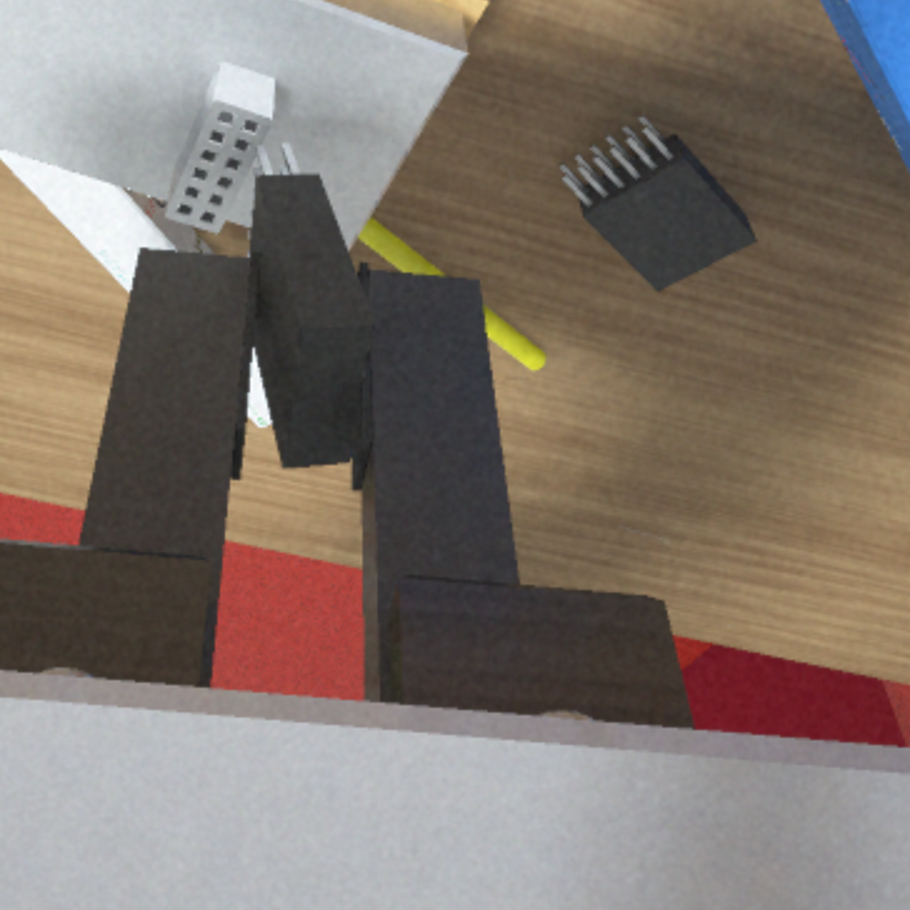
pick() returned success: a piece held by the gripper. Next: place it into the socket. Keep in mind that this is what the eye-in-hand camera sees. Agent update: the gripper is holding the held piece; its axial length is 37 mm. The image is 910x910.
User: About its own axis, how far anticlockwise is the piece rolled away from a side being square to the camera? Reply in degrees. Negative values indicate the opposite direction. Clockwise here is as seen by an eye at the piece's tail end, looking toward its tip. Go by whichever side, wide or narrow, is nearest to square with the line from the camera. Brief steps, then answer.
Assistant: Across its tip, its midline runs from [251, 202] to [284, 201]
Square to the camera, that would run from [251, 206] to [283, 196]
So it's rolled about 18° clockwise
Answer: -18
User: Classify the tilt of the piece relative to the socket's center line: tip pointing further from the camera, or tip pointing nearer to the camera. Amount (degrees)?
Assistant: further, 6°
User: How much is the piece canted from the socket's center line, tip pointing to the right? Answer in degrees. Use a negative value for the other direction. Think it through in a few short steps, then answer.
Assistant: Tip at [267, 201]
30 mm back along its center line: [313, 354]
If it were straight, that would be at [253, 372]
The difference has a component of 56.8 px to the right
At about 8.7 px/mm, that's 56.8 / 8.7 = 6.5 mm
Its tail end leans asin(6.5 / 30) = 13° that way, so its tip points to the left
Answer: -13
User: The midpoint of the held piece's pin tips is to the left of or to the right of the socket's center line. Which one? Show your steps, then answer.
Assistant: Tip at [267, 201], socket at [216, 170]
Gap along the axis ≈ 2.8 mm
Pushed straight in, it lands at [268, 188]
Its miss has a component of 53.6 px to the right
Scale that way ≈ 7.29 px/mm
Offset = 53.6 / 7.29 = 7.4 mm
Answer: right
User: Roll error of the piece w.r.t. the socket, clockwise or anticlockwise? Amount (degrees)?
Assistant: anticlockwise, 16°
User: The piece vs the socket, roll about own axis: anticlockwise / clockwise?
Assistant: anticlockwise
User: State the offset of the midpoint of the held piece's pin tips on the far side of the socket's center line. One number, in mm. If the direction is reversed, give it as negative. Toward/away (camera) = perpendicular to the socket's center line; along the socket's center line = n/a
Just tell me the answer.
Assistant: 2.2
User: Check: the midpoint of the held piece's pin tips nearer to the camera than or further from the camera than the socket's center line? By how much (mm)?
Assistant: further, 2.2 mm
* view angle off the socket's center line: 40°
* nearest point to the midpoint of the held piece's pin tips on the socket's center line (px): [214, 183]
